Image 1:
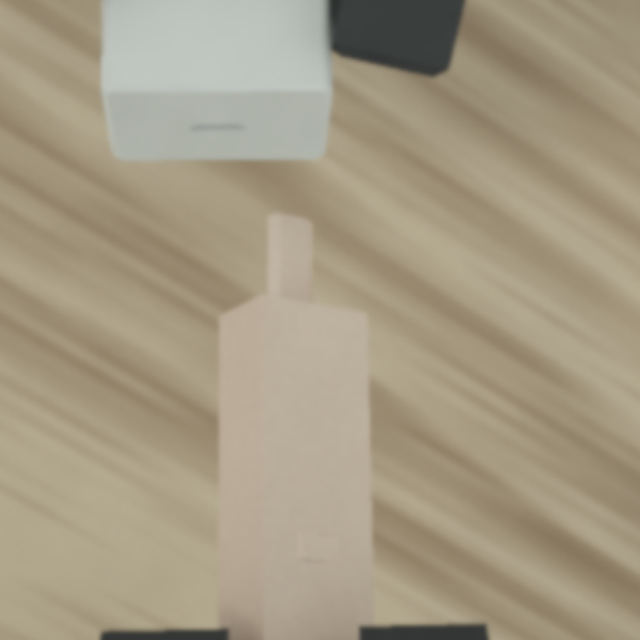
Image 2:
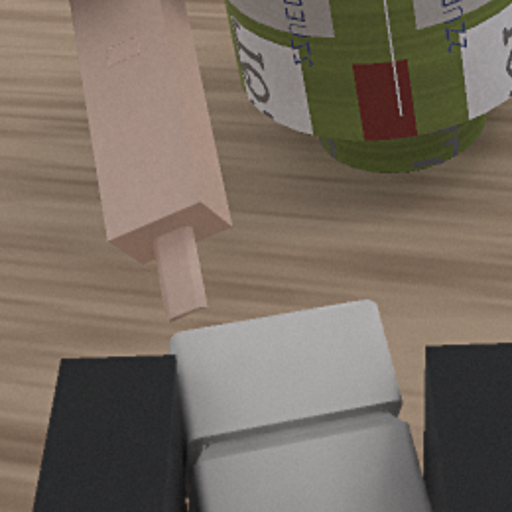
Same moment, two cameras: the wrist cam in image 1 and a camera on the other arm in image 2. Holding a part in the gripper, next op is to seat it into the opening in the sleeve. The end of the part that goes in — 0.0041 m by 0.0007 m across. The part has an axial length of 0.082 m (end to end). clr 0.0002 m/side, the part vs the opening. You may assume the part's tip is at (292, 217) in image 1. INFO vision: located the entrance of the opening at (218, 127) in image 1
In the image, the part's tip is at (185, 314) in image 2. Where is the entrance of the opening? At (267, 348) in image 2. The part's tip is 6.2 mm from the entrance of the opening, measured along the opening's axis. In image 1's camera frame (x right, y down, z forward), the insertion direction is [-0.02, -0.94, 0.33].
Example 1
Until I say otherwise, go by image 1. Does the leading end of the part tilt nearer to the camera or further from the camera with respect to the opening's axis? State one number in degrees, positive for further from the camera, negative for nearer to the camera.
-1
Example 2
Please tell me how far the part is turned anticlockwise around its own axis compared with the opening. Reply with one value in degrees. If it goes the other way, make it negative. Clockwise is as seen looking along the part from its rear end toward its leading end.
-30
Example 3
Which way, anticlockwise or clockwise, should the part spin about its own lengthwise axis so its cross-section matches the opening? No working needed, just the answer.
anticlockwise
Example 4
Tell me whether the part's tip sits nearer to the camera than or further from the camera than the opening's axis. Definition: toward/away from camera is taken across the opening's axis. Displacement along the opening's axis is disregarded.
further
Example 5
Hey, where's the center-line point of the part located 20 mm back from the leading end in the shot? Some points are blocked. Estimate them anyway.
(294, 463)
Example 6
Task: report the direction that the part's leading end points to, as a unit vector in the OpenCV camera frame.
[-0.01, -0.95, 0.32]
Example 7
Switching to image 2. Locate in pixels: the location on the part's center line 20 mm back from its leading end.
(150, 124)
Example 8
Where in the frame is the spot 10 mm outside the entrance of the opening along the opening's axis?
(244, 244)
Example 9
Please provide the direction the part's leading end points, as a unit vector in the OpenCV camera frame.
[0.23, 0.79, -0.57]
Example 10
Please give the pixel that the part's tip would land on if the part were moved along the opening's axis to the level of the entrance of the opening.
(198, 379)
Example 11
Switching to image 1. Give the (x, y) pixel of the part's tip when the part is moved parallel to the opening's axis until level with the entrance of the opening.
(290, 146)
